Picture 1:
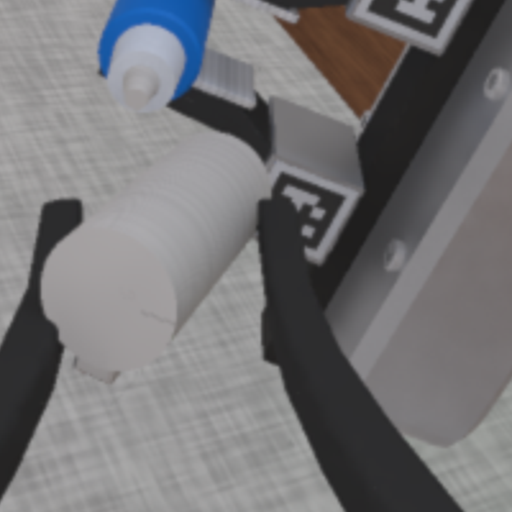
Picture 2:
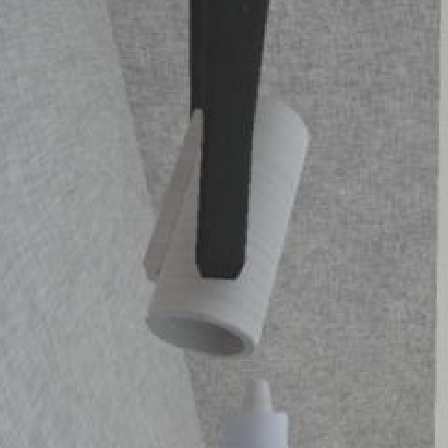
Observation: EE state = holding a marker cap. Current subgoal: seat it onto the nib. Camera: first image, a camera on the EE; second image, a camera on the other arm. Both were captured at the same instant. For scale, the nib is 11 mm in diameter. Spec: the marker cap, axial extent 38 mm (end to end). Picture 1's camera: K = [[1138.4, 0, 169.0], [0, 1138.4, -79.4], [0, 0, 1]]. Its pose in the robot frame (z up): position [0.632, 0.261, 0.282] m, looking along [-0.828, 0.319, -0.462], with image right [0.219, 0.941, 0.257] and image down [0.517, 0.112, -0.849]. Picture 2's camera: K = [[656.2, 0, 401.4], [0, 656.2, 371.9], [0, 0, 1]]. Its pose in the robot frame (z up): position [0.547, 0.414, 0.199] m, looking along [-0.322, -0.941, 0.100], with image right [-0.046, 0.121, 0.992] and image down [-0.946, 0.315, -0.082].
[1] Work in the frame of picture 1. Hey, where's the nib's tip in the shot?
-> (135, 99)

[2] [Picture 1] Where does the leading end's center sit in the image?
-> (216, 187)

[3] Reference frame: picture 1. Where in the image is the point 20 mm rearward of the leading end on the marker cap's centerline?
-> (165, 239)

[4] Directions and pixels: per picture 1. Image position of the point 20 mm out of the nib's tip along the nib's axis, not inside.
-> (111, 176)

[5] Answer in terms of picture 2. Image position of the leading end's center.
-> (201, 337)

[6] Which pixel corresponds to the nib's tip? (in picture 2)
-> (257, 380)

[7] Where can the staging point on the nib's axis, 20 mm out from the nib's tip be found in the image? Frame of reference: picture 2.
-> (263, 260)

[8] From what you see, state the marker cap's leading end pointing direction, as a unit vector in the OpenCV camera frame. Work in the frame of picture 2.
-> [-0.15, 0.92, -0.36]

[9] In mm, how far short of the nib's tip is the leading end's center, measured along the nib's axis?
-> 5.1 mm

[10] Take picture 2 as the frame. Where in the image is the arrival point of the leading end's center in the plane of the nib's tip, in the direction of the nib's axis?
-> (199, 372)

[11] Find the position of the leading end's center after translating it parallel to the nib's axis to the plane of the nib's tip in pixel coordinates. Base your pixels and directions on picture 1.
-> (219, 167)

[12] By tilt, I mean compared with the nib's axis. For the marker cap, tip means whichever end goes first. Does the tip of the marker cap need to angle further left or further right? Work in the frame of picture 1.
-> Further left

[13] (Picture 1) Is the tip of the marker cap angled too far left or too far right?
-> Too far right

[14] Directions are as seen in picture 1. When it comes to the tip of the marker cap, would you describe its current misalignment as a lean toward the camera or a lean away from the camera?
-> Away

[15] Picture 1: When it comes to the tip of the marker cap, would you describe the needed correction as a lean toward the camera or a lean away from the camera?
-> Toward

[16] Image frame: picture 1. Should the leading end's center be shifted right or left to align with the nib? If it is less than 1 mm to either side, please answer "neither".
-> left

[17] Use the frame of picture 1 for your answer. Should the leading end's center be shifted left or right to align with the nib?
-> left

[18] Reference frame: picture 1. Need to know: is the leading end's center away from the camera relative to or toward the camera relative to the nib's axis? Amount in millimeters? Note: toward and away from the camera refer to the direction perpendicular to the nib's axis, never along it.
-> away, 7.5 mm

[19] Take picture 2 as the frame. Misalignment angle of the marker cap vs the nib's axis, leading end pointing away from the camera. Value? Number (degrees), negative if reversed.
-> -15

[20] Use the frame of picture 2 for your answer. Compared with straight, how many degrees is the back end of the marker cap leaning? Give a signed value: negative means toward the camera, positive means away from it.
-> +15°

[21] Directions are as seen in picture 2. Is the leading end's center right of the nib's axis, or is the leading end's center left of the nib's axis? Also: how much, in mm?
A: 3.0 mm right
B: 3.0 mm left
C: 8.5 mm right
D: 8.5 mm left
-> D

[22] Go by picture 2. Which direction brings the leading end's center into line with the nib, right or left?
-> right
